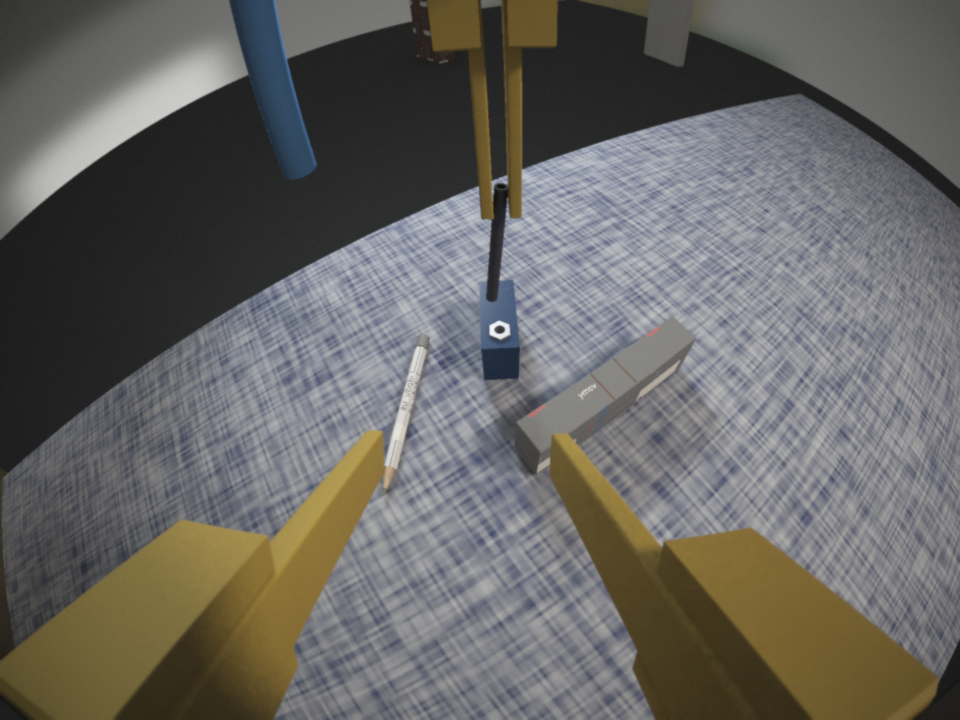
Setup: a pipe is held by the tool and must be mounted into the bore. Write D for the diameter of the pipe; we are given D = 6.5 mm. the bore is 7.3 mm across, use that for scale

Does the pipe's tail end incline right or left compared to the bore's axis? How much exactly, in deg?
right, 6°

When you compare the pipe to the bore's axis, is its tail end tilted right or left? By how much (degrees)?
right, 6°

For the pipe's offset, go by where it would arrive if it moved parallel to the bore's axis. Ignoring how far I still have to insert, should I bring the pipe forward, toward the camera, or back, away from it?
I should bring it back.

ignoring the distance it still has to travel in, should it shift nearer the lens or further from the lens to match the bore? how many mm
further from the lens, 5.3 mm

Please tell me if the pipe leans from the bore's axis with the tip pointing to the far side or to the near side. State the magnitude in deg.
0°

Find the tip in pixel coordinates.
[491, 297]

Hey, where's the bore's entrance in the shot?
[499, 329]

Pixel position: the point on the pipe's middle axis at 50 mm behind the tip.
[497, 226]

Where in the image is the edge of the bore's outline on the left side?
[493, 329]

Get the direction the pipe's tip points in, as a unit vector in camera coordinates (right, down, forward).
[-0.04, 0.56, 0.83]

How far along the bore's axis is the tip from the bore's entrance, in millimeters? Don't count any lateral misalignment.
35.8 mm

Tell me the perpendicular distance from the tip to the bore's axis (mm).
6.5 mm
